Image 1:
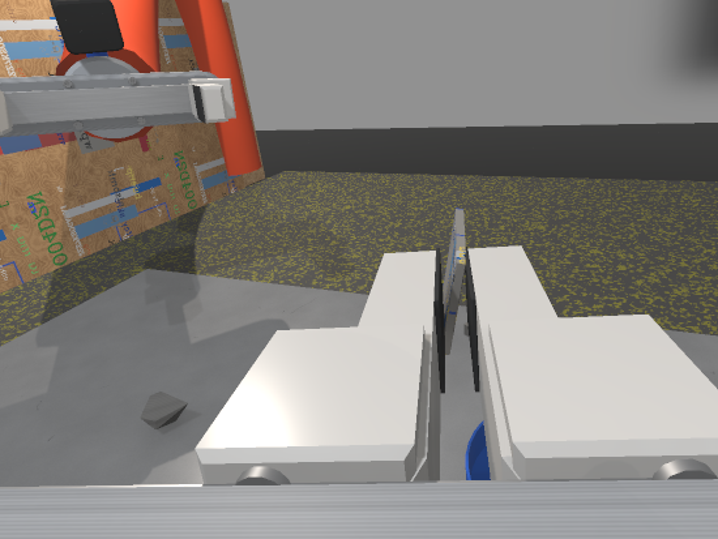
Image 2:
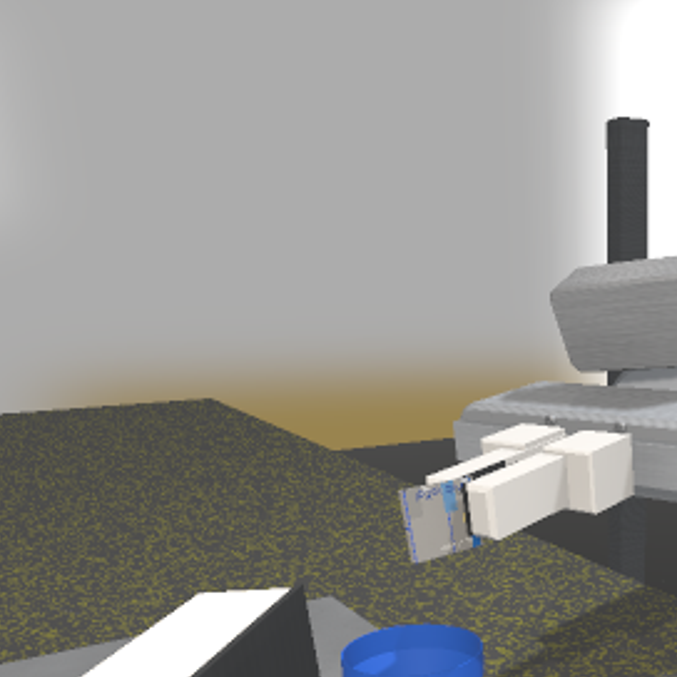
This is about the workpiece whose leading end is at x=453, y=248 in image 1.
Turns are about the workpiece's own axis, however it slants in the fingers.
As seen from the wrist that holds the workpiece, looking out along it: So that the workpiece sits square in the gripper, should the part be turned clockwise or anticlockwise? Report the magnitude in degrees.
11.3 deg anticlockwise

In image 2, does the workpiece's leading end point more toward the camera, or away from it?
toward
